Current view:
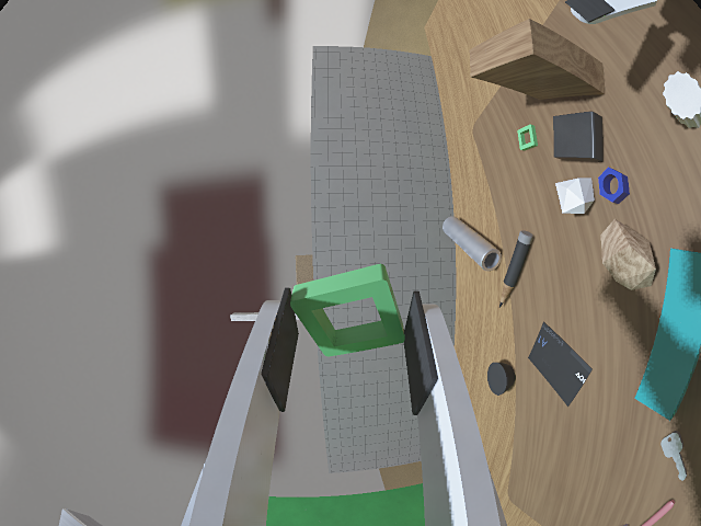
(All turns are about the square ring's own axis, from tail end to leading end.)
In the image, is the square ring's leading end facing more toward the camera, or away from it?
Away

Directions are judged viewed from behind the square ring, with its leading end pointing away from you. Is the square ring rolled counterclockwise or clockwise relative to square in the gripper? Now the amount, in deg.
20 degrees counterclockwise
